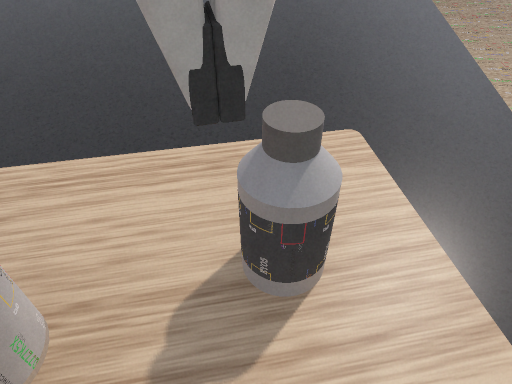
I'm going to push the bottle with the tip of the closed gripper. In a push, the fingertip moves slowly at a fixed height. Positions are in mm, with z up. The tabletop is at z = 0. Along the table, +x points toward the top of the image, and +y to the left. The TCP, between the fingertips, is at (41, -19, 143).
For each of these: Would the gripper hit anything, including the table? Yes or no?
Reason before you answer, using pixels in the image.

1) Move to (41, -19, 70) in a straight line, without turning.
Path of the gripper's tip: (216, 106) to (231, 265)
Height above the table: 143 mm to 70 mm
Nothing is in the way.
Answer: No
